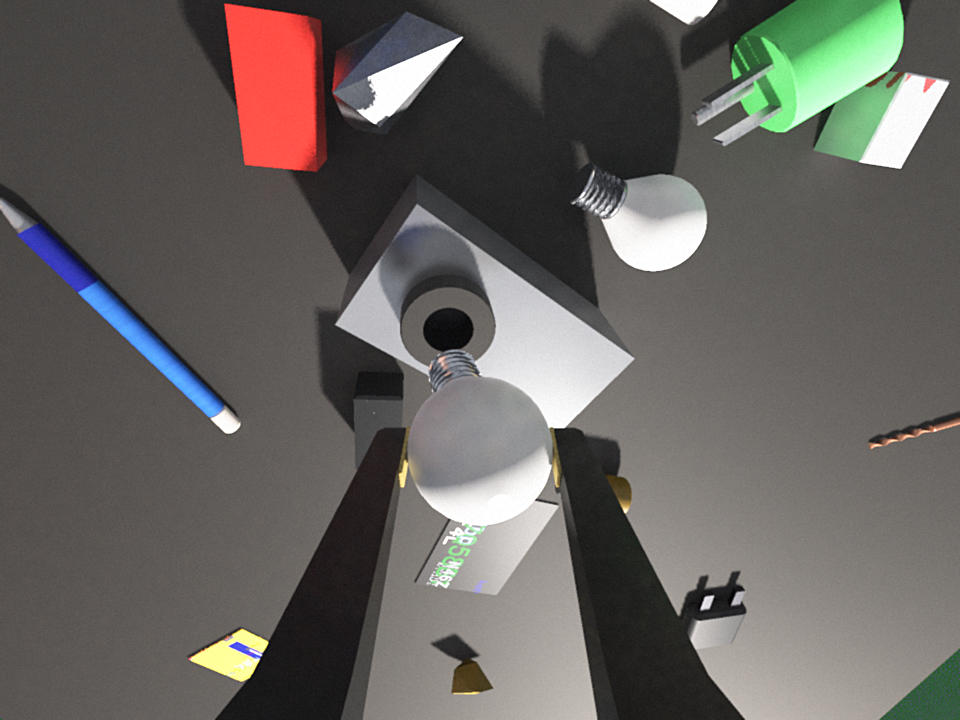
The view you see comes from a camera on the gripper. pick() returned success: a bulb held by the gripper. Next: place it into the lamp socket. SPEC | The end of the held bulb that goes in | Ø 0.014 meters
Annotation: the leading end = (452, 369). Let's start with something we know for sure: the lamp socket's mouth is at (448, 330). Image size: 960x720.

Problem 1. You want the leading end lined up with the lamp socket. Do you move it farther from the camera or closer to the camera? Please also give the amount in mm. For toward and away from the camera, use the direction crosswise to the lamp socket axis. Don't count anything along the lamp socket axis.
closer, 3.5 mm
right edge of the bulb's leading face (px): (475, 364)
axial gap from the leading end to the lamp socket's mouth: 16.0 mm
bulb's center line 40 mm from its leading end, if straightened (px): (465, 476)
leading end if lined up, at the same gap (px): (452, 358)
